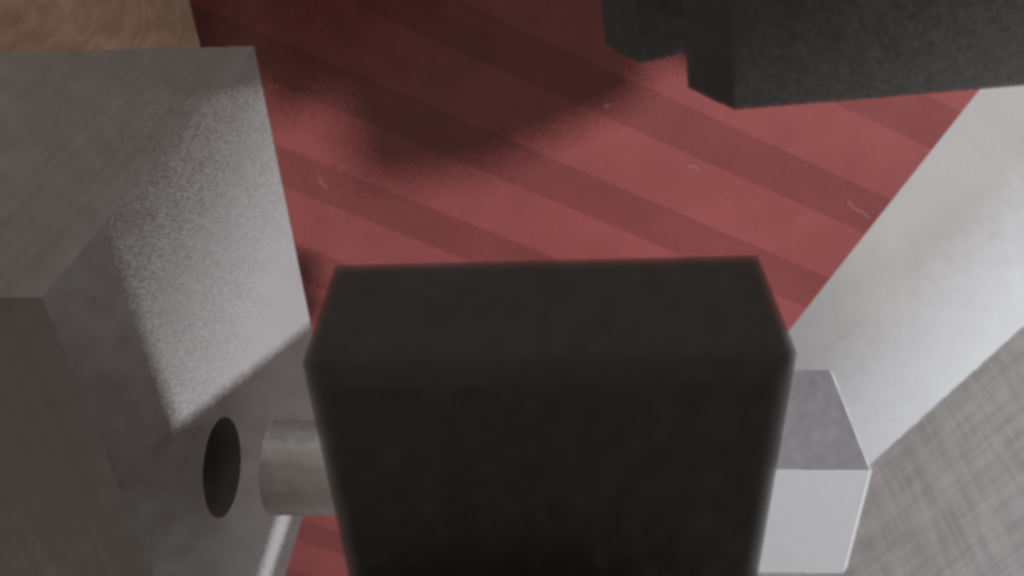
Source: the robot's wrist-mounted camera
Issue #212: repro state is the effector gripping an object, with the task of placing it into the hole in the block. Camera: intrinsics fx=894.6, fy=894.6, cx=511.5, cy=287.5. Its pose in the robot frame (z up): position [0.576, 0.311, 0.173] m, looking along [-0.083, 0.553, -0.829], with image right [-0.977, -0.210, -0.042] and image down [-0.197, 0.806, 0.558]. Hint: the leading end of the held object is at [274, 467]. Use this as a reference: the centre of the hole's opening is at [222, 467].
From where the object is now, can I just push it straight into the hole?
Yes. It's lined up and straight, so guide it straight in.

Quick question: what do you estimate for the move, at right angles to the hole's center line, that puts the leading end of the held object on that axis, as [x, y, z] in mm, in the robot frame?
[0.0, 0.0, 0.0]

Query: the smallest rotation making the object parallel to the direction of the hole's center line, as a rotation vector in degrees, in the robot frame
[0, 0, 0]

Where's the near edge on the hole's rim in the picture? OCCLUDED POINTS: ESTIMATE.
[203, 467]

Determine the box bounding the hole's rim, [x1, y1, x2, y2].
[202, 417, 240, 518]

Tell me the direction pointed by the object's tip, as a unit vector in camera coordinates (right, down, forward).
[-1.00, 0.01, 0.06]

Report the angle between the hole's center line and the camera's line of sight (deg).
69

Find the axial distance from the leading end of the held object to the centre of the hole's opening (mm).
6.7

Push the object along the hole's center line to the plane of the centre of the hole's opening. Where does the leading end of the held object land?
[222, 466]
